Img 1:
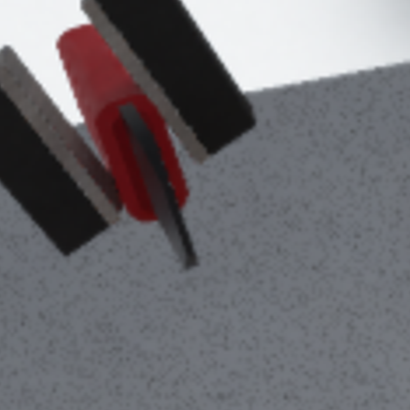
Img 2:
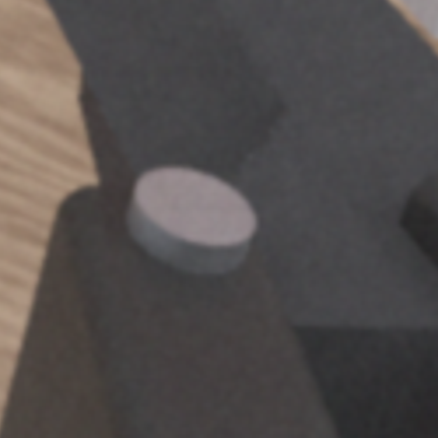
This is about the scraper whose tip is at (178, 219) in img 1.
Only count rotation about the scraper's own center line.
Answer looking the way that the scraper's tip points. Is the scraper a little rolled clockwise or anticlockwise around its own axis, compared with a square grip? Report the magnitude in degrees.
anticlockwise, 18 degrees
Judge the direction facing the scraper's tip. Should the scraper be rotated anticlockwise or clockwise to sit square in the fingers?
anticlockwise
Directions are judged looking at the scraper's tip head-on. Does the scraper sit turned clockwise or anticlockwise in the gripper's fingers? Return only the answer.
clockwise
